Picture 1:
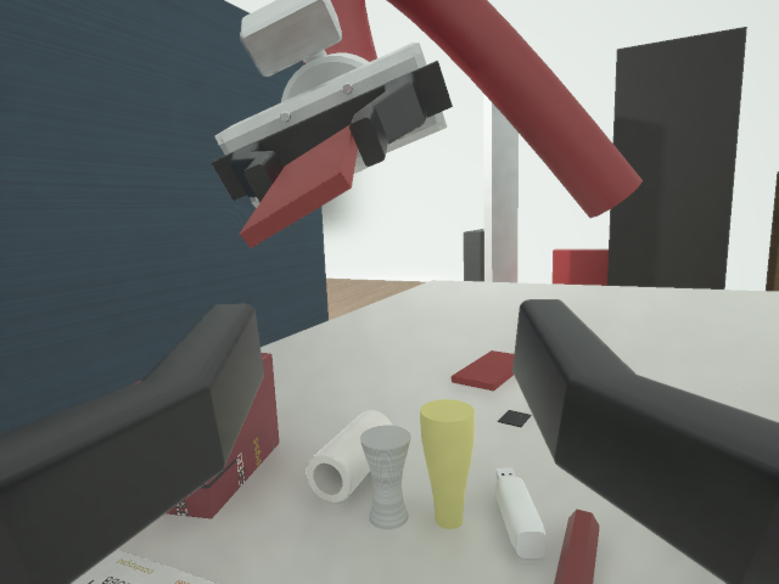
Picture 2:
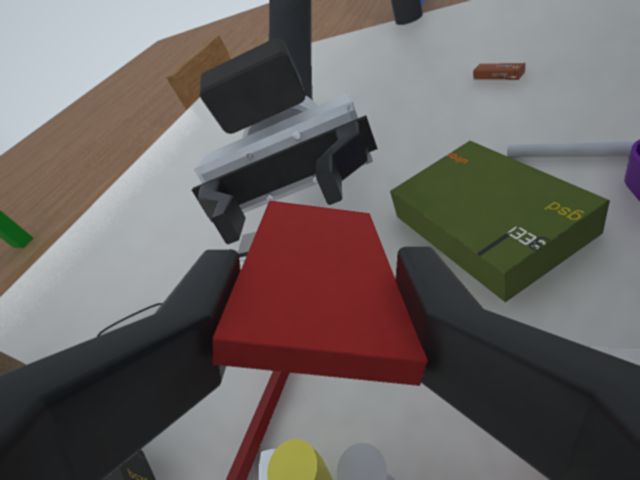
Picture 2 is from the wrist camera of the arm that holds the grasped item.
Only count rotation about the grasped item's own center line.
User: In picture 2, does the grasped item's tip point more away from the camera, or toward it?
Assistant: Away
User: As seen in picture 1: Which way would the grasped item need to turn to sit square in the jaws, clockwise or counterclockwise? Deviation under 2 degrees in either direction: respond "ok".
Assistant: Clockwise
